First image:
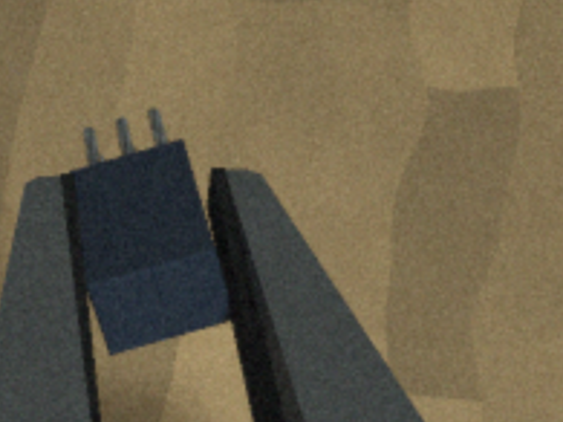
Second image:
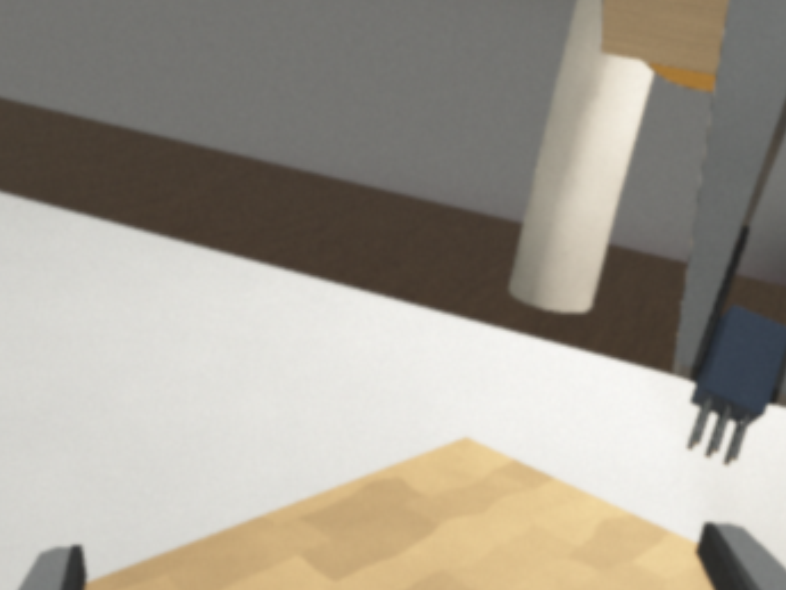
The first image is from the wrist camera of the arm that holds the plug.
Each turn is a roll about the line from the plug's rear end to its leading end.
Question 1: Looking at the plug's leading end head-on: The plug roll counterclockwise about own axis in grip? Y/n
no
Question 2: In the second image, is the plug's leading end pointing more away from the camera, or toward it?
toward
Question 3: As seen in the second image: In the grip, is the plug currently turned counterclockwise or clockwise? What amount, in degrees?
clockwise, 17°
